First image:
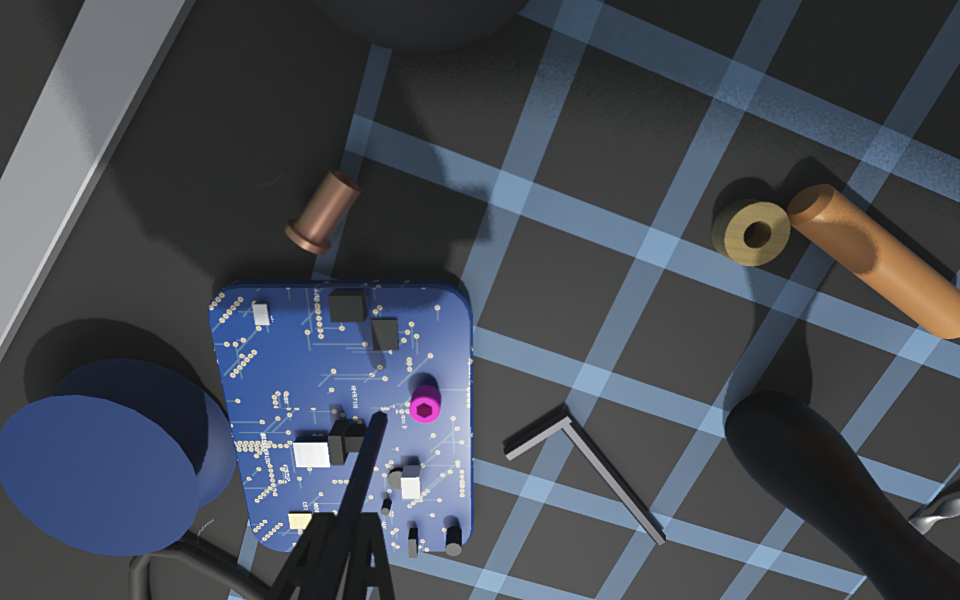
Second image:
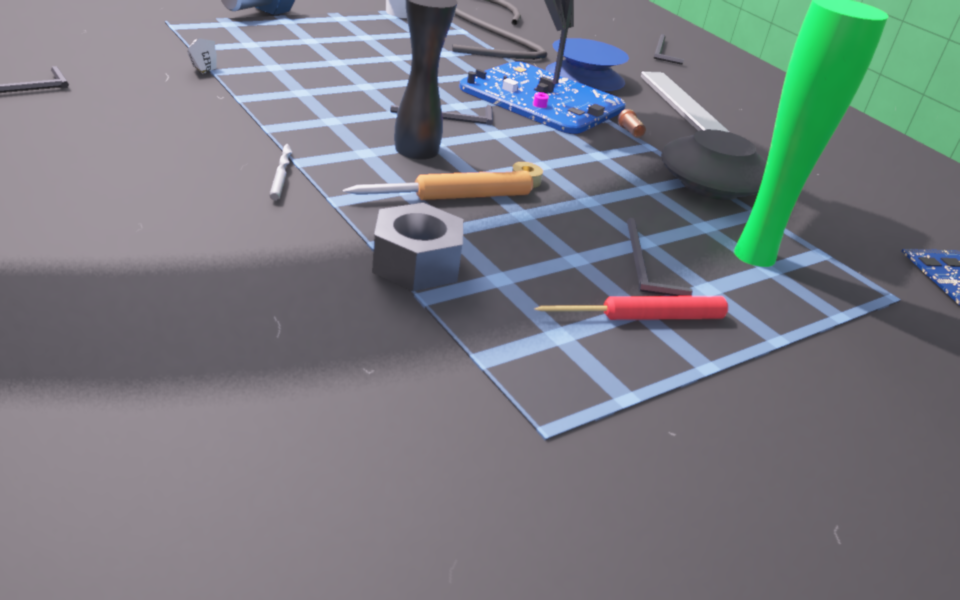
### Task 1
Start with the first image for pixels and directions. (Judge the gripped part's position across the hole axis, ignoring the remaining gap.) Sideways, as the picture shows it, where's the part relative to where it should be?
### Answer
Too far left
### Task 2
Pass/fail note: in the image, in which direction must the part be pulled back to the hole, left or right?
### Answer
Right
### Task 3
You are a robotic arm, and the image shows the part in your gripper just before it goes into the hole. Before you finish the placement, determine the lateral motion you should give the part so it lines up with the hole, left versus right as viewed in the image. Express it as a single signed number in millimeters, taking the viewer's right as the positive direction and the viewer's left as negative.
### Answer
+12 mm
